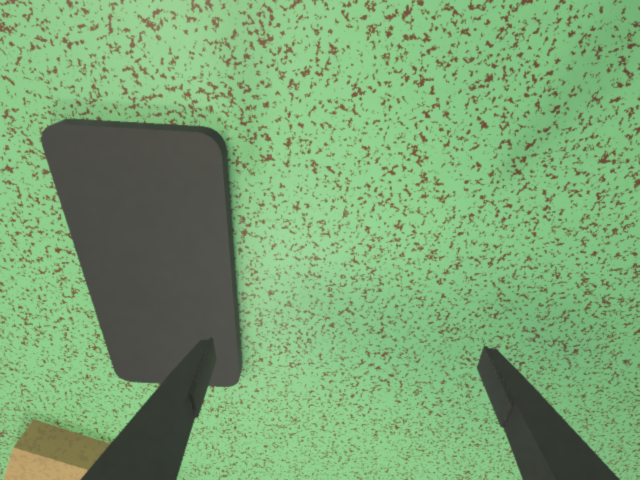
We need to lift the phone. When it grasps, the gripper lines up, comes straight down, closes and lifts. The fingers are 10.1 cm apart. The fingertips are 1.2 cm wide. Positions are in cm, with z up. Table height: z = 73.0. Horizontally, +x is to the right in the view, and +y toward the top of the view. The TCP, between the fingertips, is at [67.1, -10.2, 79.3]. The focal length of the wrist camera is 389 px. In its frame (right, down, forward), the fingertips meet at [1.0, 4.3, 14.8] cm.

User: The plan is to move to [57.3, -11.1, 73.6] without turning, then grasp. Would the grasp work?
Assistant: Yes

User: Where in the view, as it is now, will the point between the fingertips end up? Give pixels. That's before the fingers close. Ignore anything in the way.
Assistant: [153, 277]

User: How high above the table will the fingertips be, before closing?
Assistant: 0.6 cm
